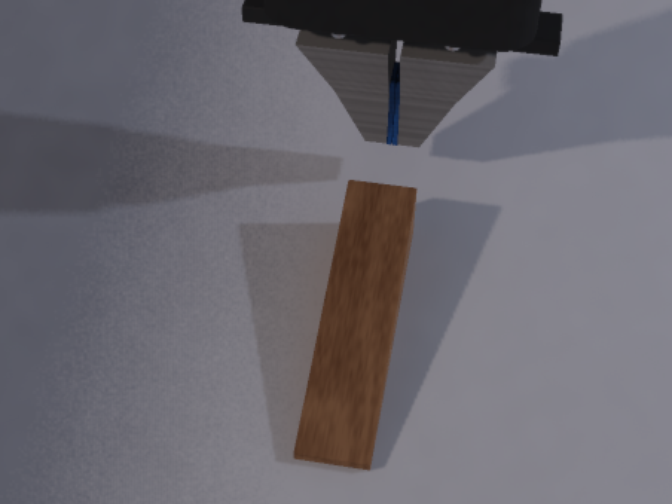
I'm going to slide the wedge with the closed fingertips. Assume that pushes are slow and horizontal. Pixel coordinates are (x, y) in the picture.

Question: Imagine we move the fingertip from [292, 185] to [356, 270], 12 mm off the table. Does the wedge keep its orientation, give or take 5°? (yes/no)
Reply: no
